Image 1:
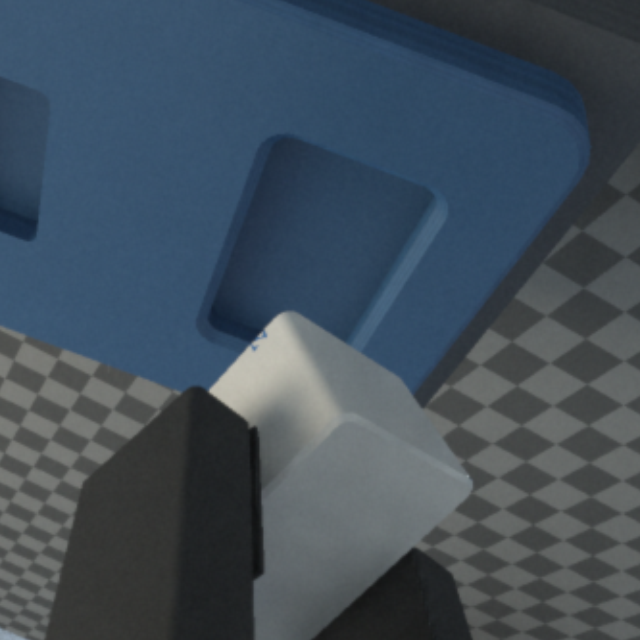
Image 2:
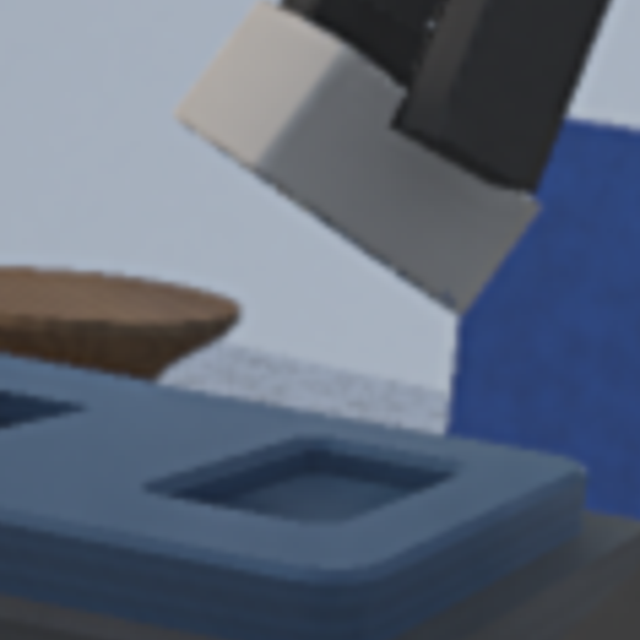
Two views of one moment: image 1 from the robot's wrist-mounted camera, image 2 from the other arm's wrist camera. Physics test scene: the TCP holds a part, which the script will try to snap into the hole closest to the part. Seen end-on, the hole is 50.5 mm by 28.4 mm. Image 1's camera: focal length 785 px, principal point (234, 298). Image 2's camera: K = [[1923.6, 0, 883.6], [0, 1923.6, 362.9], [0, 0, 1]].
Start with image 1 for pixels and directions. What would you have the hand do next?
Swing the part's back end 26° left and 17° to the far side, pivoting on its leading end. Twist it 26° counterclockwise, as seen from its back end. Move the part 2.9 mm right and 1.9 mm to the near side. Then slide it straight in.
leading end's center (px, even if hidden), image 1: (239, 458)
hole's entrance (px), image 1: (307, 275)
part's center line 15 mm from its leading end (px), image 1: (268, 537)
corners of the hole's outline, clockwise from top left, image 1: (275, 138), (443, 201), (331, 380), (201, 332)
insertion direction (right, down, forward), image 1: [0.23, -0.69, 0.69]
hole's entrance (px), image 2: (319, 476)
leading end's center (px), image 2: (321, 221)
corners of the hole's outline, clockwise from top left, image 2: (145, 488), (314, 436), (469, 465), (324, 523)
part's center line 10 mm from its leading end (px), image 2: (360, 168)
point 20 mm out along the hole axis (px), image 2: (331, 350)
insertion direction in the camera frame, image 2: [-0.14, 0.98, 0.14]
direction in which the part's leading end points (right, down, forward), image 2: [-0.57, 0.82, -0.12]
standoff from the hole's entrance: 40.0 mm
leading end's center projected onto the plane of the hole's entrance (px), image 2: (296, 475)
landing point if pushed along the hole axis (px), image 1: (289, 278)
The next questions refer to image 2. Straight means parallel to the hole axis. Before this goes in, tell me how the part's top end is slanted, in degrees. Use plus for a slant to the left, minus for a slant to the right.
-30°
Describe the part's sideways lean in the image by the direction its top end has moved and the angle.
Right, 30°
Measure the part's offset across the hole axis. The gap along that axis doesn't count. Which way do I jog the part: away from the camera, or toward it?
away
